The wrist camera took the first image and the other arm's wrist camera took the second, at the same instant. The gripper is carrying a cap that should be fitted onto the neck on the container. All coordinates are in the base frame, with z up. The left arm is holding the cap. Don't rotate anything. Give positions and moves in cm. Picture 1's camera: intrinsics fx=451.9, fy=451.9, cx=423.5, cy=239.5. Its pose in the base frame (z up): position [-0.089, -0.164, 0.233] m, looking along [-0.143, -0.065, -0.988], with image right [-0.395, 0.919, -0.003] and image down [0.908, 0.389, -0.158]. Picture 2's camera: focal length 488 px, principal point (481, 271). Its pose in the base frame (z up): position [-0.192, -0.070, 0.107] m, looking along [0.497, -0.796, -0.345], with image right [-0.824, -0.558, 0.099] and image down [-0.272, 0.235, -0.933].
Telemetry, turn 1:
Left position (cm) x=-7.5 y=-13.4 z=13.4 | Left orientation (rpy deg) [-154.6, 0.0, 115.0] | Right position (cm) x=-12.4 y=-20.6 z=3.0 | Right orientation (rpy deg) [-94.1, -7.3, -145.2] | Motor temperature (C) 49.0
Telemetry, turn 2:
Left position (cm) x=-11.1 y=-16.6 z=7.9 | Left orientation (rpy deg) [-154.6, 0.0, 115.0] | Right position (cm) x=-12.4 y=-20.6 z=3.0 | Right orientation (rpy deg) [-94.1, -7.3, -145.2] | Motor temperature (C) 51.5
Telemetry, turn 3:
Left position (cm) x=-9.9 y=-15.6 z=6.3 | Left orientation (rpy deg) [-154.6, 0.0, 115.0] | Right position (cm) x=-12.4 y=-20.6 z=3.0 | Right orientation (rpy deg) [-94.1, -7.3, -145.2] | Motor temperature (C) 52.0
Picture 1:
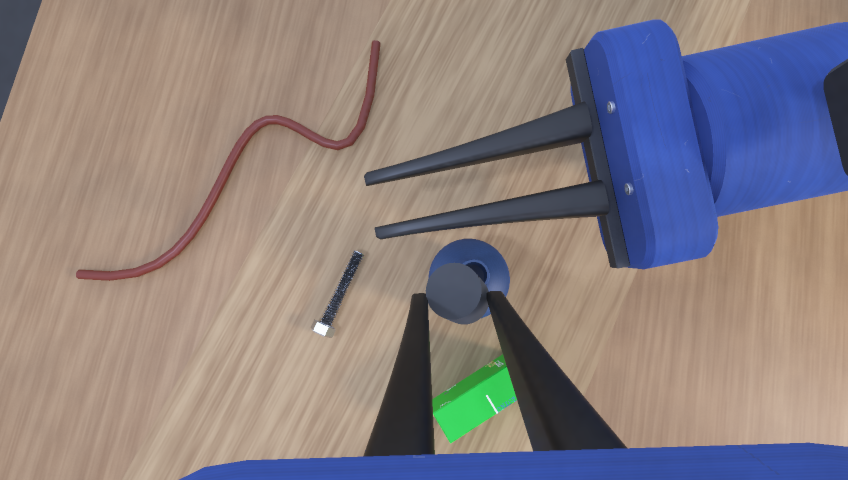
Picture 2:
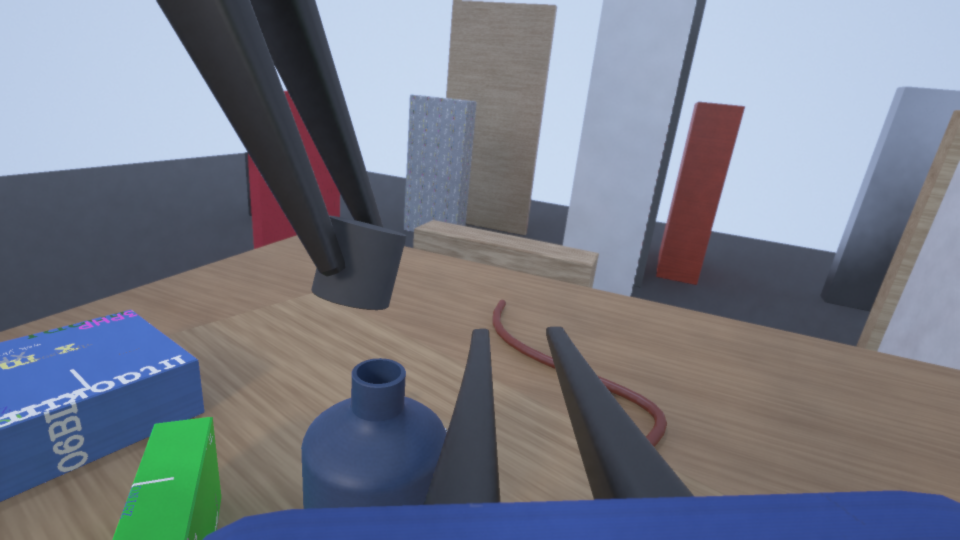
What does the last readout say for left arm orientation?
[-154.6, 0.0, 115.0]
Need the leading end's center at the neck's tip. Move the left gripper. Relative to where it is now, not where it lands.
x=-1.2 y=0.1 z=-1.7
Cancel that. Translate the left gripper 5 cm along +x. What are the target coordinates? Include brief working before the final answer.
Now at x=-9.9 y=-15.6 z=6.3
Move by x=5.0 y=0.0 z=0.0
x: -9.9 + 5.0 = -4.9
y: -15.6 + 0.0 = -15.6
z: 6.3 + 0.0 = 6.3
So: x=-4.9 y=-15.6 z=6.3
